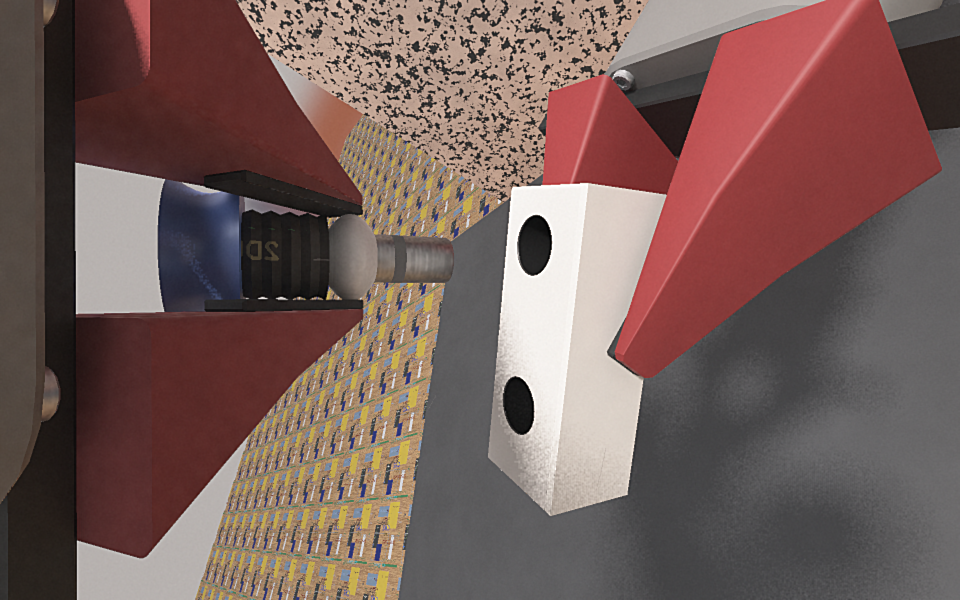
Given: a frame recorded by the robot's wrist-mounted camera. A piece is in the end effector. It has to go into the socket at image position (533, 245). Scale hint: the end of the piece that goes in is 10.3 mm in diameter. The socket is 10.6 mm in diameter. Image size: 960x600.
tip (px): (446, 260)
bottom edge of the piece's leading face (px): (445, 281)
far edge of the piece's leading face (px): (439, 259)
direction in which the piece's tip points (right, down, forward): [0.92, -0.01, 0.40]
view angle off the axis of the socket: 55°
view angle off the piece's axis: 70°
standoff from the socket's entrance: 4 mm
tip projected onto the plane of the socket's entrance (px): (464, 261)
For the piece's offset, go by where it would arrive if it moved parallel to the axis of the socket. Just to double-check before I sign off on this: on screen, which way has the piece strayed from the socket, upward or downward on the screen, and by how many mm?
Downward, 4 mm
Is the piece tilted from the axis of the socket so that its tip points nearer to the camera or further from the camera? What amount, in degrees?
5° nearer
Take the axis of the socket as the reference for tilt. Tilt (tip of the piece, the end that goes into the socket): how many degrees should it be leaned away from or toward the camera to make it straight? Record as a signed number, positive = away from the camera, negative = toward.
5°
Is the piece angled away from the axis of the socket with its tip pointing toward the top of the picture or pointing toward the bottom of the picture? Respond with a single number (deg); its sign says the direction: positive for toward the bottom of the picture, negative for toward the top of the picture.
-1
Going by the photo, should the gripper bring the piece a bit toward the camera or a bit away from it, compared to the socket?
A bit toward the camera, 27 mm.
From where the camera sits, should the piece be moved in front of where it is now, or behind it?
in front
